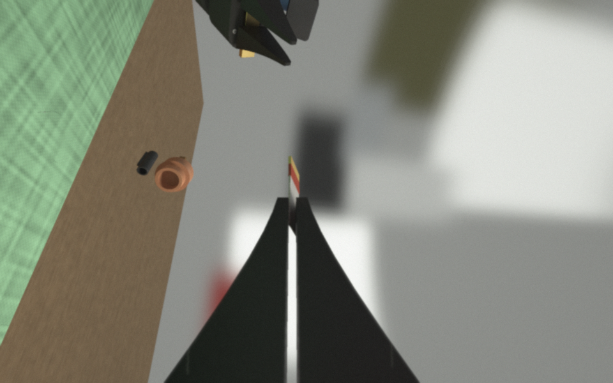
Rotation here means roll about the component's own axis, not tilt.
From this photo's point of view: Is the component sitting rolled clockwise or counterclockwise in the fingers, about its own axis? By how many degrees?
counterclockwise, 16°
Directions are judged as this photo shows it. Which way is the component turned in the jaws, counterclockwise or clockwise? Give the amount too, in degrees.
counterclockwise, 16°
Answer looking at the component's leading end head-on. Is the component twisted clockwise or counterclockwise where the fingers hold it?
clockwise
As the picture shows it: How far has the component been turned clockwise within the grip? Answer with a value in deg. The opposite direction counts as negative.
-16
